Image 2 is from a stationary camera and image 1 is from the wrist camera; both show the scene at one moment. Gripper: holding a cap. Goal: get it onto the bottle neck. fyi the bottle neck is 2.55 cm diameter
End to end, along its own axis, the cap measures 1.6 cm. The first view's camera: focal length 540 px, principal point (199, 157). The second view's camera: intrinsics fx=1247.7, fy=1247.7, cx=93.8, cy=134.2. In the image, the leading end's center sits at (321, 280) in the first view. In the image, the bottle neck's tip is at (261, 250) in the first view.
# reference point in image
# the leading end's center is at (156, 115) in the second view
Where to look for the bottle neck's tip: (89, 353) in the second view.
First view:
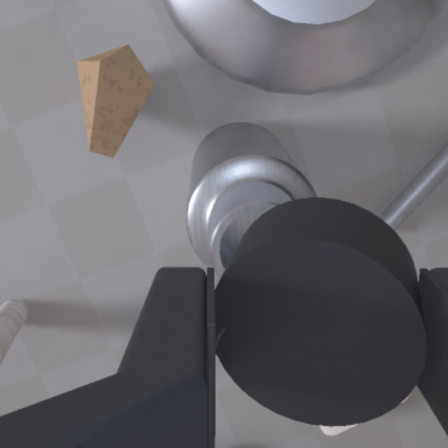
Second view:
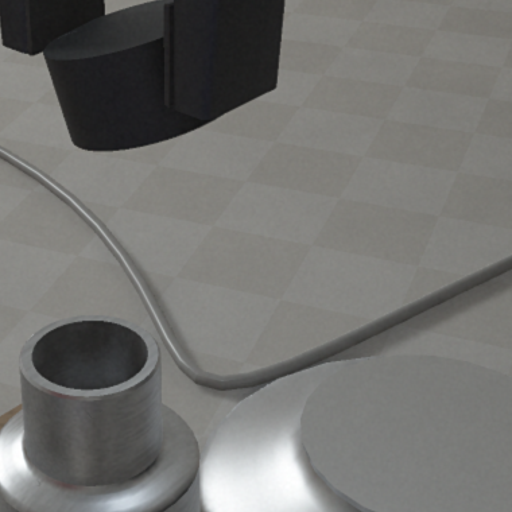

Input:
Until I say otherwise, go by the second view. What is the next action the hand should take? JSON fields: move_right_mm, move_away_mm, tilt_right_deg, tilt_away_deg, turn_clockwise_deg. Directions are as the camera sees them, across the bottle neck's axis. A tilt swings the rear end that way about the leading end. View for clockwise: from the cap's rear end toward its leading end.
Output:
{"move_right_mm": -12.6, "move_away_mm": -5.0, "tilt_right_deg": 15, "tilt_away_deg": -8, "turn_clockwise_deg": 0}
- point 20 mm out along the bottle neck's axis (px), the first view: (270, 285)
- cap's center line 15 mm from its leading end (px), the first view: (312, 333)
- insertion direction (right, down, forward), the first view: [0.01, -0.21, 0.98]
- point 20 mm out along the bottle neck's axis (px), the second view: (85, 258)
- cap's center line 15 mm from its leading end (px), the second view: (131, 31)
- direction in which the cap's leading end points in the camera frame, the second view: [0.29, 0.91, 0.29]
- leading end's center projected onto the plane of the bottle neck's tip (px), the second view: (159, 335)
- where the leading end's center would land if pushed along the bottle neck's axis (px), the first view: (284, 202)
